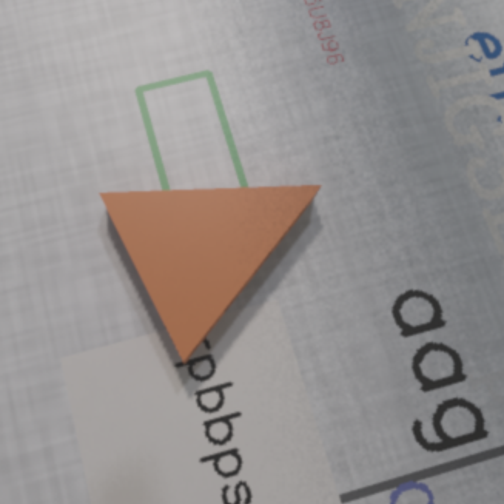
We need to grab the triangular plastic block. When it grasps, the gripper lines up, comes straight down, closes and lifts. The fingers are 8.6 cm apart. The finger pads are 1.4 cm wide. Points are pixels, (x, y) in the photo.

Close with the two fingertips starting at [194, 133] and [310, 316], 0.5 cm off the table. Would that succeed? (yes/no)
yes
